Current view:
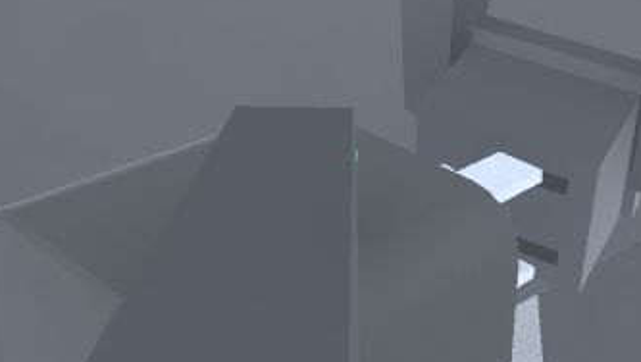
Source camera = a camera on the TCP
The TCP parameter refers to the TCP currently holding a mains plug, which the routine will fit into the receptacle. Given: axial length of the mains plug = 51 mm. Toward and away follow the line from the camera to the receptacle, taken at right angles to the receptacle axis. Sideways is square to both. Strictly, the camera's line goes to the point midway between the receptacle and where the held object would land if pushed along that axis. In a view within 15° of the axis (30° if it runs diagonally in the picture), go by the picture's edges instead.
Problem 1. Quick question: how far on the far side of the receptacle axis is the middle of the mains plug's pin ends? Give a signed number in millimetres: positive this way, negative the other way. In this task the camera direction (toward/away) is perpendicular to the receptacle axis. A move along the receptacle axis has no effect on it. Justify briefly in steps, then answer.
Tip at (485, 198), receptacle at (499, 202)
Gap along the axis ≈ 8.7 mm
Pushed straight in, it lands at (514, 156)
Its miss has a component of 45.9 px nearer to the camera
Scale that way ≈ 5.46 px/mm
Offset = 45.9 / 5.46 = 8.4 mm
Answer: -8.4
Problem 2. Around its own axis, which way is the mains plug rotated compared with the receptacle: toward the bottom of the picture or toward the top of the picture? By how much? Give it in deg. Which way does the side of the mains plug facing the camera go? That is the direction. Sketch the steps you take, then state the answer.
Across its tip, its midline runs from (482, 249) to (489, 145)
Matched to the receptacle, that would run from (477, 245) to (495, 148)
So it's rolled about 8° toward the top of the picture
Answer: 8 deg up
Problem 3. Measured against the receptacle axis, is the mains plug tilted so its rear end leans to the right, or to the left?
Left
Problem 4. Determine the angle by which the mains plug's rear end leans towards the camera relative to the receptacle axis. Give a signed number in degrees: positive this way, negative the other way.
+3
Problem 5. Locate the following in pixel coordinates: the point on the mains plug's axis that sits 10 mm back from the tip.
(427, 228)
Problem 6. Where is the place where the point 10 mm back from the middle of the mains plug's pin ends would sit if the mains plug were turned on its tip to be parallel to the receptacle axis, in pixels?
(448, 251)
